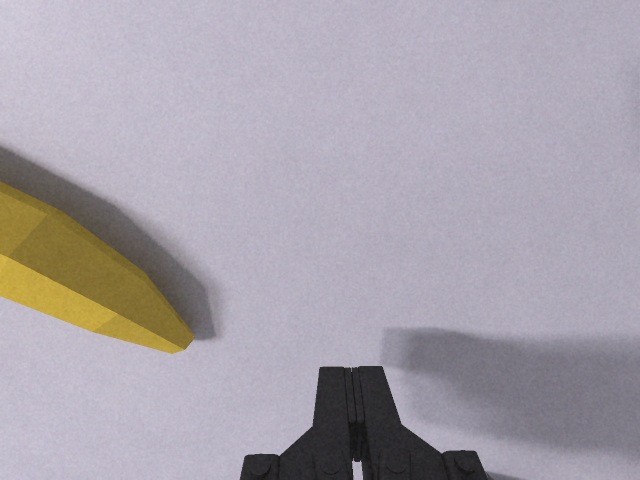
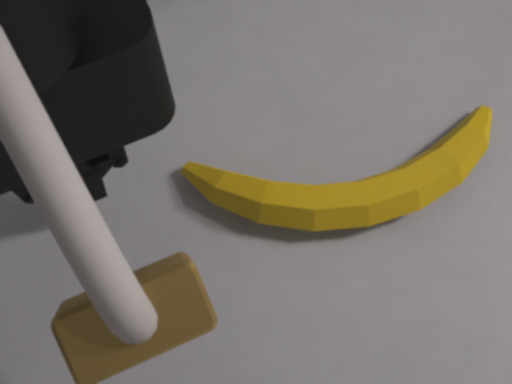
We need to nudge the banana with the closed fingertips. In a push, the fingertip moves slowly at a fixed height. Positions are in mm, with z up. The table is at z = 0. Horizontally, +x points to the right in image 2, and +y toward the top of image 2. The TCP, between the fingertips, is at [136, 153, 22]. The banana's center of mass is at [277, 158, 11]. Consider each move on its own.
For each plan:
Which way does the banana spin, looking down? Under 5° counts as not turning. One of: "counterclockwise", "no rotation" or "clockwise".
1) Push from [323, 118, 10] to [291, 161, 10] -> counterclockwise
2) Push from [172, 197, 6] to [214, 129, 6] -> counterclockwise
